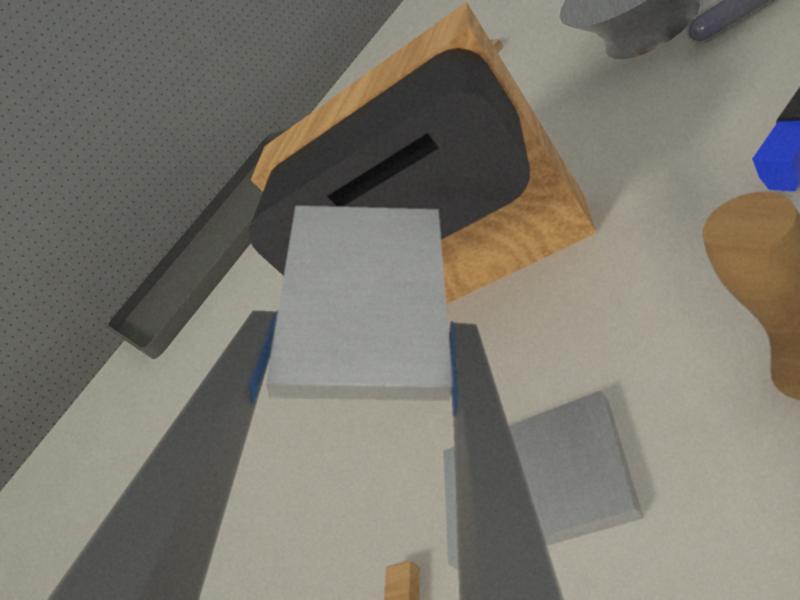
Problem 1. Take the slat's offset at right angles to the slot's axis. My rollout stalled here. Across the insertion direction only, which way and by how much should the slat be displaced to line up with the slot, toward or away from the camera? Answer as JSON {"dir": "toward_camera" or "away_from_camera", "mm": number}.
{"dir": "away_from_camera", "mm": 1.9}
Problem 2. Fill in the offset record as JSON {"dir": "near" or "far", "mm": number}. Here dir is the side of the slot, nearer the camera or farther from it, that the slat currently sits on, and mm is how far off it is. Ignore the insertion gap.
{"dir": "near", "mm": 1.9}
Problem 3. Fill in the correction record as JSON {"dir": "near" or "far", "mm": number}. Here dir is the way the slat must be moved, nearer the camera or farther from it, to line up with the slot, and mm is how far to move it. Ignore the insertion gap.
{"dir": "far", "mm": 1.9}
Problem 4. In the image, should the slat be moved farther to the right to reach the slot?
Yes
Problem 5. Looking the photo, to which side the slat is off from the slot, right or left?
Left
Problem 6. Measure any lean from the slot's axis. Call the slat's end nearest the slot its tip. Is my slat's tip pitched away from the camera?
No.
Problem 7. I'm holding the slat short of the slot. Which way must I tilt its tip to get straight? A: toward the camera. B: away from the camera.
B
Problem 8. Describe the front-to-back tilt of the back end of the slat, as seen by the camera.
Leaning away from the camera
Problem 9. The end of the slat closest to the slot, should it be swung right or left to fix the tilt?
It should be swung right.
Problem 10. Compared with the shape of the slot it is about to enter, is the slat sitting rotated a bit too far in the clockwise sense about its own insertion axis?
Yes
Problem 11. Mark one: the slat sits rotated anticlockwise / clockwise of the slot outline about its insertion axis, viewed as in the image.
clockwise
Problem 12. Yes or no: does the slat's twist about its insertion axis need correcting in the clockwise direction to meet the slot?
No
